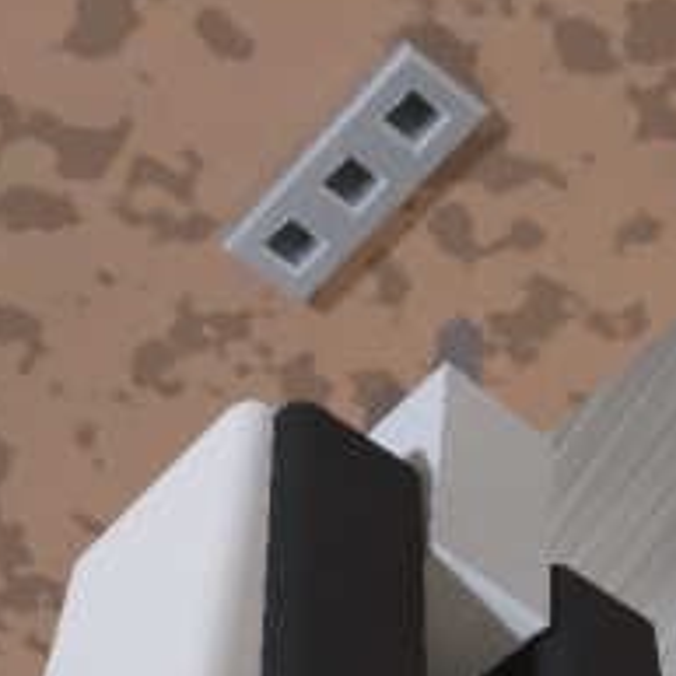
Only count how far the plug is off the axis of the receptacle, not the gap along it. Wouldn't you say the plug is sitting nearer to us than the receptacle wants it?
No

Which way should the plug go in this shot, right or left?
It should go left.
